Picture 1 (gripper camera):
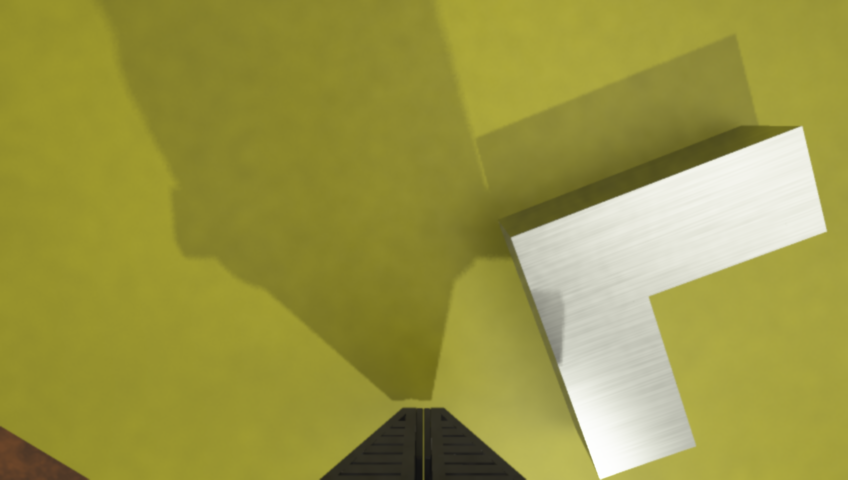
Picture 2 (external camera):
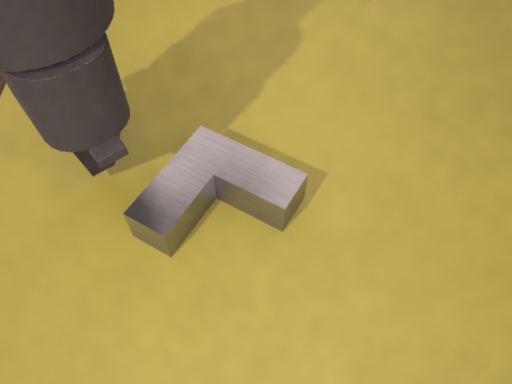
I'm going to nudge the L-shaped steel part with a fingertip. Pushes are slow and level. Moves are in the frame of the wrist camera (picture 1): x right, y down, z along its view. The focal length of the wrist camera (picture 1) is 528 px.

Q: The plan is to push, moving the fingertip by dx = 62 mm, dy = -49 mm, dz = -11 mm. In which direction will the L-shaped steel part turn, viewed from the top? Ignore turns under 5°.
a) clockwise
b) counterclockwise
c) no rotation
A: c
